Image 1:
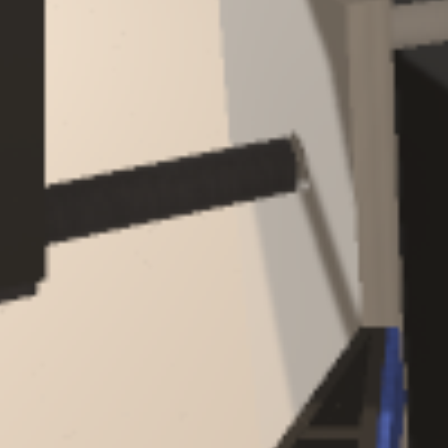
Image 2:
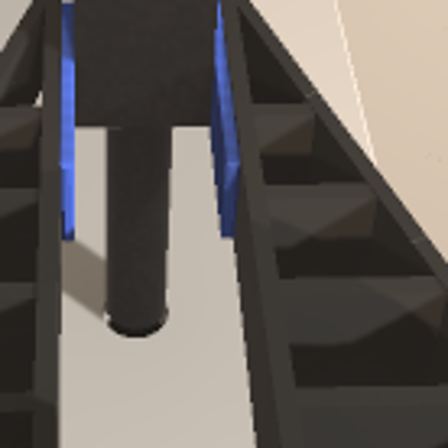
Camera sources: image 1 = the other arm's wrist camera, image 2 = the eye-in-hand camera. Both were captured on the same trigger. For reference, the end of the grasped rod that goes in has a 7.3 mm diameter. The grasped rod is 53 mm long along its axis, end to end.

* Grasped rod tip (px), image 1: [289, 164]
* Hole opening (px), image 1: [298, 162]
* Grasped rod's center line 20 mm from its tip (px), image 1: [140, 195]
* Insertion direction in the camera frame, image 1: [0.88, -0.21, 0.43]
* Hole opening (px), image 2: [135, 311]
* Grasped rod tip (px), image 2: [135, 304]
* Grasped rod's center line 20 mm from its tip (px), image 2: [138, 187]
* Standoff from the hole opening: 1.2 mm
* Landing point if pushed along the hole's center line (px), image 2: [135, 311]
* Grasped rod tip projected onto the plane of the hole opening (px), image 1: [298, 162]
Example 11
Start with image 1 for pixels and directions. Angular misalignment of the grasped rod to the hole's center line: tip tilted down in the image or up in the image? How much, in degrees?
0°
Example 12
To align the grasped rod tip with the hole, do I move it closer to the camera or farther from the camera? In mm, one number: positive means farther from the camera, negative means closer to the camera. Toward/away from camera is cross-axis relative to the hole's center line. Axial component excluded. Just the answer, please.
0.0
